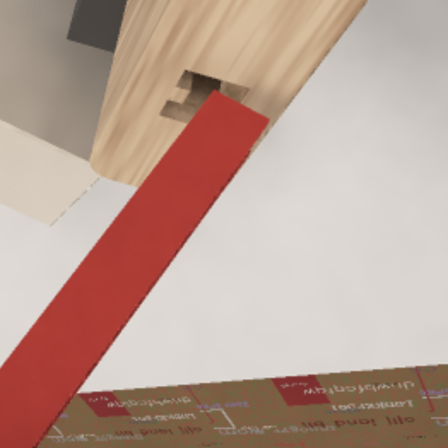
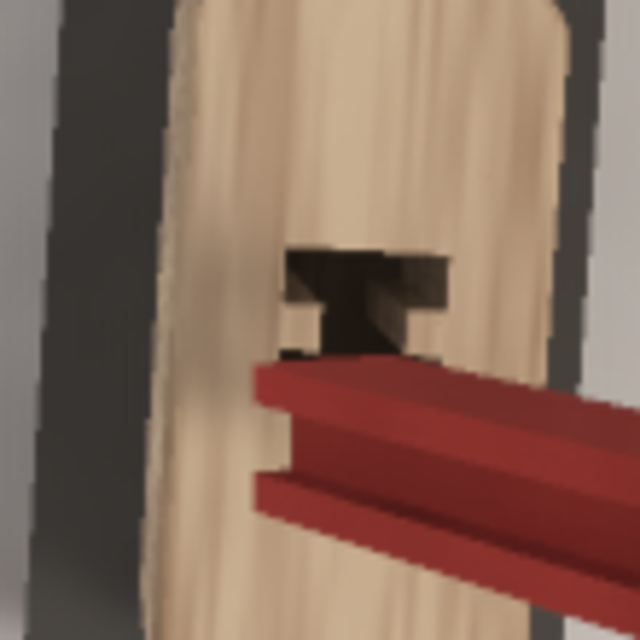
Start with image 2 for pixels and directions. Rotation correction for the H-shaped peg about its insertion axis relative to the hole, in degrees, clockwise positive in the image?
+4
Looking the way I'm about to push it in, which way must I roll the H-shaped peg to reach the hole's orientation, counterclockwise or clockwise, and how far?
Clockwise, 4°.
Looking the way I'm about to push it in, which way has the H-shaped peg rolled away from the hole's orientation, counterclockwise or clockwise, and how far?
Counterclockwise, 4°.
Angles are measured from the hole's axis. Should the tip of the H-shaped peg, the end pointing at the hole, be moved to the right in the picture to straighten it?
Yes
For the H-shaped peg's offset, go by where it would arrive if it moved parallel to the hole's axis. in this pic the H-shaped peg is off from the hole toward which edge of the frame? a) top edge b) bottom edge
b
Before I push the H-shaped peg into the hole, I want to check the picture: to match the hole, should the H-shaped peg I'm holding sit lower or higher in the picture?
higher
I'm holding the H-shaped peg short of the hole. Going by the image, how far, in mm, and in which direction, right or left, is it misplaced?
3.3 mm, left
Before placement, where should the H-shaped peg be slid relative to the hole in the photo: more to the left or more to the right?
It should be slid more to the right.
